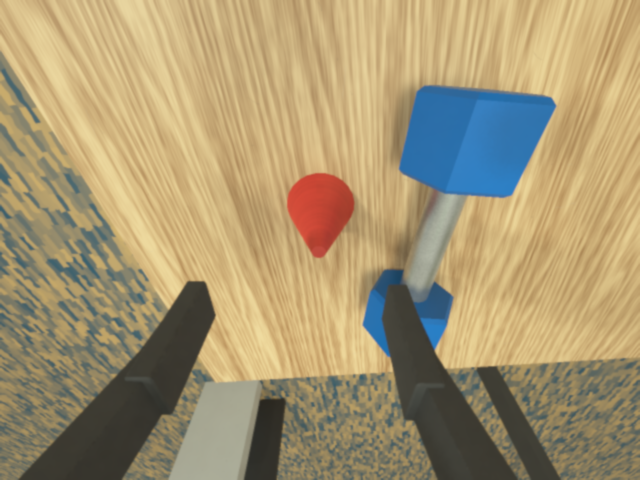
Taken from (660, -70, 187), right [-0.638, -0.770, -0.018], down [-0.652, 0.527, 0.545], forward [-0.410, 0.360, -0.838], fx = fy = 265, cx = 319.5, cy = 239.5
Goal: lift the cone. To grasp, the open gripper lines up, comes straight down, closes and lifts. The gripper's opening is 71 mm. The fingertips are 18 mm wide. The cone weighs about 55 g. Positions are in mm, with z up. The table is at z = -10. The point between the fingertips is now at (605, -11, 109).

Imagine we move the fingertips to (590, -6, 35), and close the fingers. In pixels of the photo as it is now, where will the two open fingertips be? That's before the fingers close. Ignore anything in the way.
(265, 234) and (369, 236)

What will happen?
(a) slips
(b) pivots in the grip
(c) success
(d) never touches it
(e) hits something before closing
c
